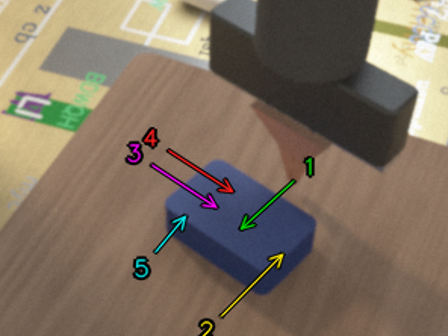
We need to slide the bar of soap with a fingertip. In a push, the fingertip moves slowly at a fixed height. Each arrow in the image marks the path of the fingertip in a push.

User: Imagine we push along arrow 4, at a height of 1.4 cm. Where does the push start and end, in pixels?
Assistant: From [168, 150] to [232, 191]

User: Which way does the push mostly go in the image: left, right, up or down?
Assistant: right

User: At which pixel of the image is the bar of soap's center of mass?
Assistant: [239, 225]

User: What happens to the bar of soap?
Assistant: It slides, and turns clockwise by about 10° (seen from above).
